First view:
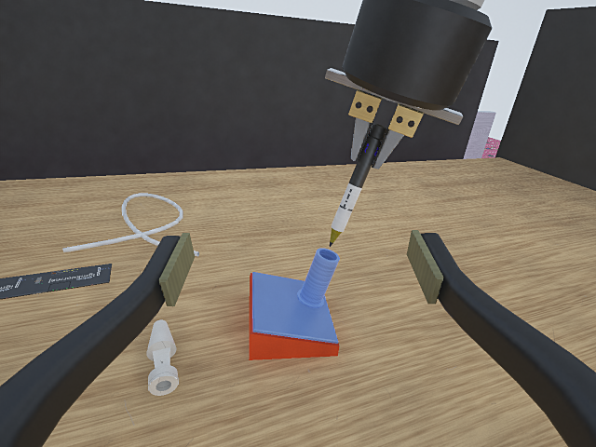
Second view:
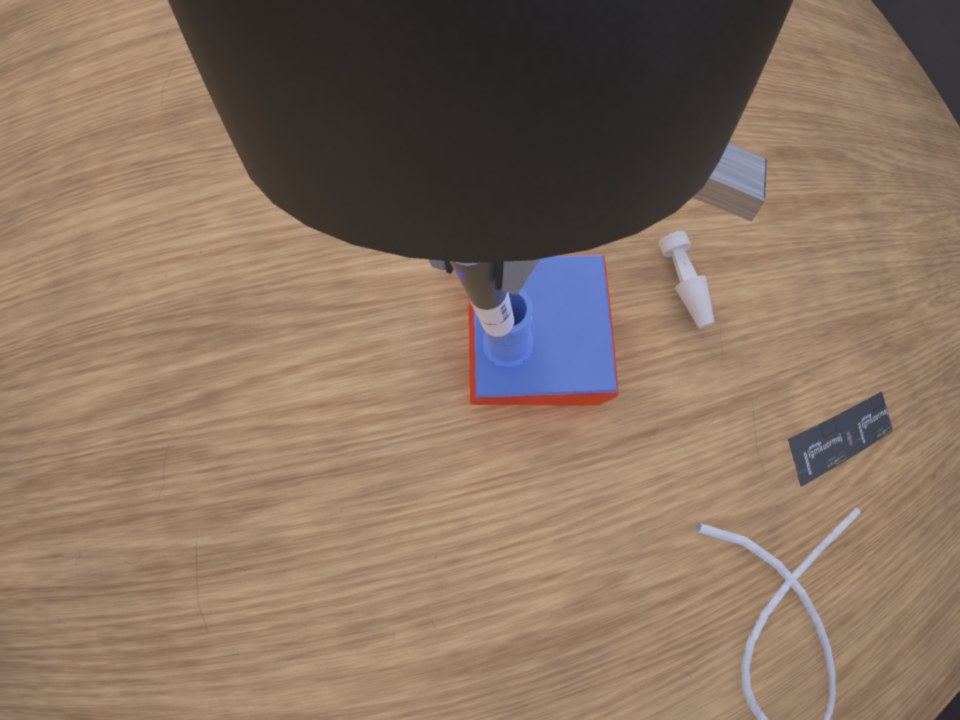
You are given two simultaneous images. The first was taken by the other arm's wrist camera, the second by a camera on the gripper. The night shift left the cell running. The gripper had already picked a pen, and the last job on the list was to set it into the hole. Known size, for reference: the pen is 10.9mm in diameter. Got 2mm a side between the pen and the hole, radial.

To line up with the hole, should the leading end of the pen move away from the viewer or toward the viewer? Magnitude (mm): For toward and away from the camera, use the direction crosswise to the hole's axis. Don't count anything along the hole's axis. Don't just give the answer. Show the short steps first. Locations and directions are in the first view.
The first view: leading end at (329, 246), hole at (328, 254)
The second view: leading end at (501, 330), hole at (507, 308)
Let g be the gap along the axis, d the offset away from the first view's camera, and s the offset to the right in the first view
s ≈ -1.3 mm
In the first view it looks 6.9 mm out along the axis: 0.89 g + 0.46 d = 6.9
In the second view it looks -8.1 mm out along the axis: 0.35 g - 0.87 d + 0.34 s = -8.1
Solving: g = 2.7 mm, d = 9.9 mm
=> toward, 9.9 mm

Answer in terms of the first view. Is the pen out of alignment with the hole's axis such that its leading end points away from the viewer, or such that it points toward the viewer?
toward

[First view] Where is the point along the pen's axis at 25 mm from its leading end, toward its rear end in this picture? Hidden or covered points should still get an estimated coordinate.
(341, 218)

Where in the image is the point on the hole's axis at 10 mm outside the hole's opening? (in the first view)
(332, 244)

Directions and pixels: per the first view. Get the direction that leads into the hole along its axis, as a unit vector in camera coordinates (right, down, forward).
[-0.30, 0.86, 0.41]

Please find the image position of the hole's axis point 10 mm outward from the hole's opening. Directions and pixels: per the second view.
(507, 298)

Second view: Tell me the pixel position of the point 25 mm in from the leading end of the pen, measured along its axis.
(495, 314)

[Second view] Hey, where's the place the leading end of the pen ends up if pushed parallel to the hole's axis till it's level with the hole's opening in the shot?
(501, 332)

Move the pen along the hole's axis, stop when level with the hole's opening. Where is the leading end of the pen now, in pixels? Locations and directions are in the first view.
(328, 249)
